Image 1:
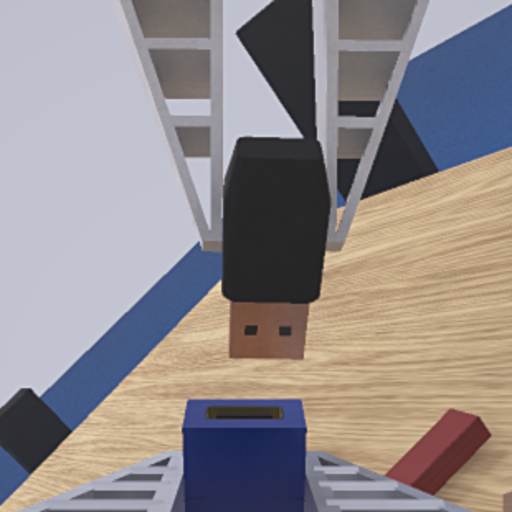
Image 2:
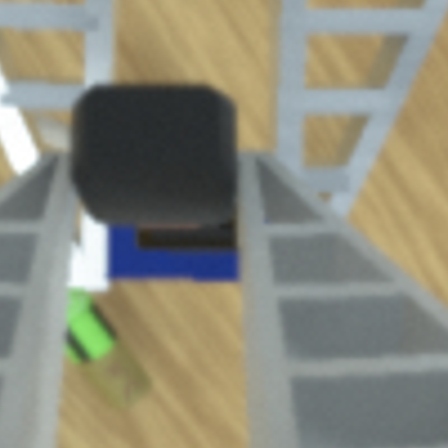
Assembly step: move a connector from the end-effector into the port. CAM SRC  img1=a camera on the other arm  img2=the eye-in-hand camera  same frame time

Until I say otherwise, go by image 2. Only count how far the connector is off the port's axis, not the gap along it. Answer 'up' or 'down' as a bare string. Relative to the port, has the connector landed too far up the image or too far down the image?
up
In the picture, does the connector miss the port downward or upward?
It misses upward in the picture.
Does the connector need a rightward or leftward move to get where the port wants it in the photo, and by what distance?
Rightward, 3.3 mm
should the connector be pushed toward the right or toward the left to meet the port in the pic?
toward the right
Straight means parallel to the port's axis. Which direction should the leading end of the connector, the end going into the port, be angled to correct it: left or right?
left
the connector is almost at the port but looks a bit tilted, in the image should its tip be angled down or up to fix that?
its tip should be angled up.
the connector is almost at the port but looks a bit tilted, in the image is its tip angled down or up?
its tip is angled down.
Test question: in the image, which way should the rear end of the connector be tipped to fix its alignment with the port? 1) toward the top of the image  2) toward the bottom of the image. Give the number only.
2
